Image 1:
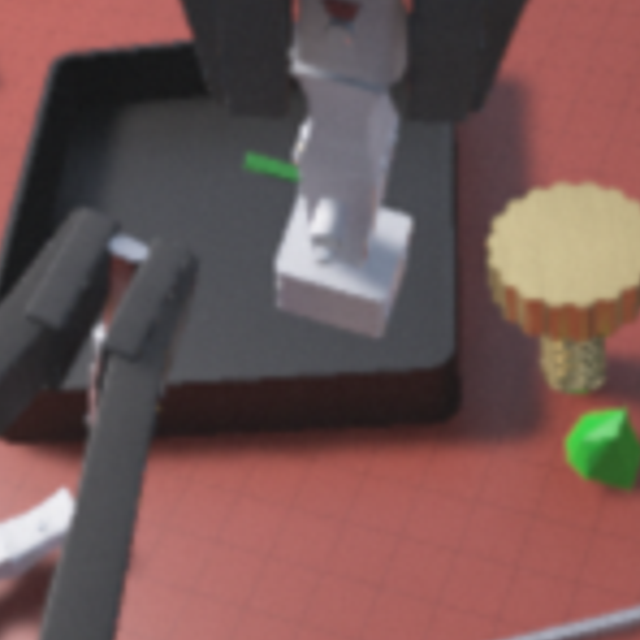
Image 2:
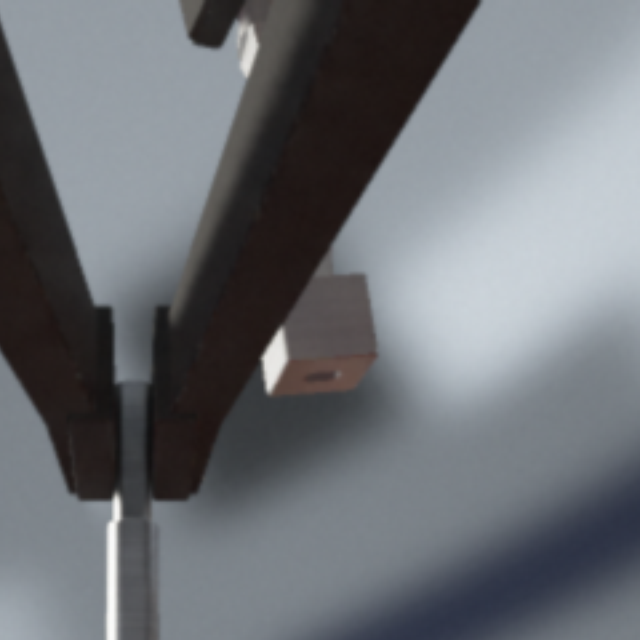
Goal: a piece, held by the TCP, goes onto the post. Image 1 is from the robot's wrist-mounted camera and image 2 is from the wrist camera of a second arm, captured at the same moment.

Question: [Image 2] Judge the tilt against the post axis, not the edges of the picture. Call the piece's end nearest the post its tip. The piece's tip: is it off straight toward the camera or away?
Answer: Away, by 15°.
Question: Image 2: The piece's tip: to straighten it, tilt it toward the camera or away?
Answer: Toward, by 15°.
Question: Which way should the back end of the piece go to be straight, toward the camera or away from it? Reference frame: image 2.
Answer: Away from the camera, by 15°.
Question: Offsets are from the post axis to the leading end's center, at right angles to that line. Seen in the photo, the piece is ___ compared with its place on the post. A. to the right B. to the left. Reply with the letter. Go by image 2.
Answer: A
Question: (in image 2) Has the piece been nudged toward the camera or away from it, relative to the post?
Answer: Away from it
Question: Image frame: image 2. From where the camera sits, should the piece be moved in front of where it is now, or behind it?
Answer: in front
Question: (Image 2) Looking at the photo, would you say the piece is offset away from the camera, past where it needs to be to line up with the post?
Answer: Yes
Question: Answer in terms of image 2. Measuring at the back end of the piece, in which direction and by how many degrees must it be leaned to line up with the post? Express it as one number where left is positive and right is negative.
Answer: -4°
